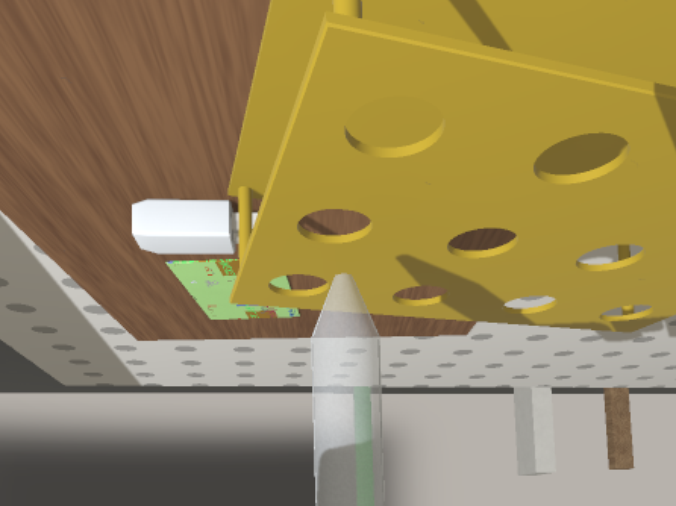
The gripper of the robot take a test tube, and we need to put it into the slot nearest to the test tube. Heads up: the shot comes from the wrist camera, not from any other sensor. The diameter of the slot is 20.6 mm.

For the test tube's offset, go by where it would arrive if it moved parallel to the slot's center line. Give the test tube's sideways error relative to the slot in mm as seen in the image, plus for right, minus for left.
+2.0 mm
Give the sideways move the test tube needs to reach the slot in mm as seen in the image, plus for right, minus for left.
-2.0 mm
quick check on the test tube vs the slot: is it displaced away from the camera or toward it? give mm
toward the camera, 3.7 mm
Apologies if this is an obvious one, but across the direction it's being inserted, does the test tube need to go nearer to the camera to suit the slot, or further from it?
further
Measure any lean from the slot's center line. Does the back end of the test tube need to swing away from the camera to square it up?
No
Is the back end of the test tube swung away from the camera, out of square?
Yes
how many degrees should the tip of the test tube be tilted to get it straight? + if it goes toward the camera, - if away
-5°
